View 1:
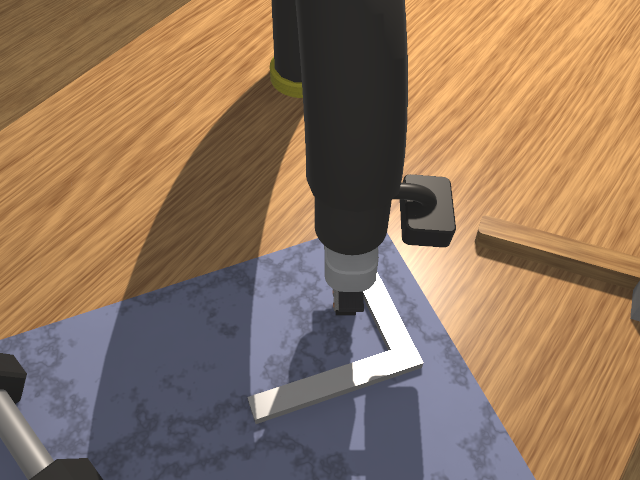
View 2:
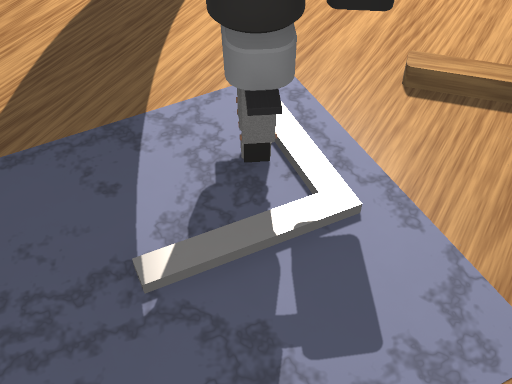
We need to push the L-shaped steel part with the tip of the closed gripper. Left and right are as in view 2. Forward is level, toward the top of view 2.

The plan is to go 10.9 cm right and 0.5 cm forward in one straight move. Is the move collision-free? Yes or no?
No
